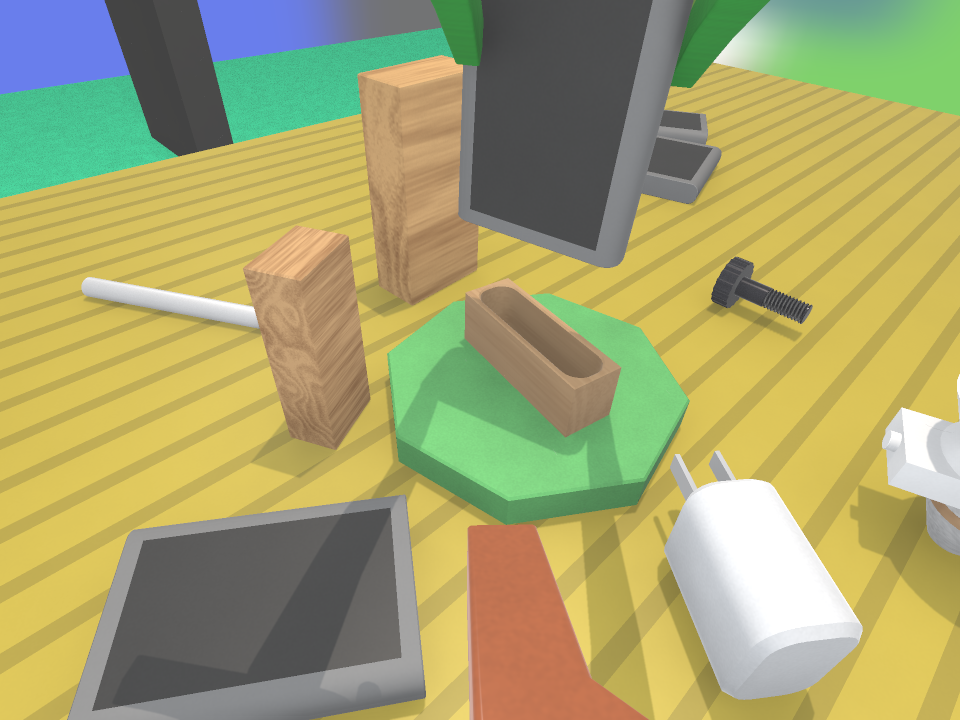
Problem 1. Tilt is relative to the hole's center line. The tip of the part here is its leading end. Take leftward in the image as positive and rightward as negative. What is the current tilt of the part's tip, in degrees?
2°
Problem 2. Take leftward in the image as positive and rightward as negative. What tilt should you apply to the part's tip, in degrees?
-2°
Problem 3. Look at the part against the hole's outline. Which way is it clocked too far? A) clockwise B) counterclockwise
B
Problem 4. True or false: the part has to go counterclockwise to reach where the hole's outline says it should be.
False.
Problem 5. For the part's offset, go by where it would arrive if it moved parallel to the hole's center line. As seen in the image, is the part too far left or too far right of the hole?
Too far left
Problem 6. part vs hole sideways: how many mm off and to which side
3.5 mm, left
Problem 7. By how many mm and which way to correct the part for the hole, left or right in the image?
3.5 mm right
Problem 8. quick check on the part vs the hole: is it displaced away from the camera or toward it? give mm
away from the camera, 3.8 mm
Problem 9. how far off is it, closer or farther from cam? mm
farther, 3.8 mm
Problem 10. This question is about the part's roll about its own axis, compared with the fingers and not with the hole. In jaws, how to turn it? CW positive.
-22°
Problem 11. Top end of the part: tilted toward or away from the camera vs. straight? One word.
toward
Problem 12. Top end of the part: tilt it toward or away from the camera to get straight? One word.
away
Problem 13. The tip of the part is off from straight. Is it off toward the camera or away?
away
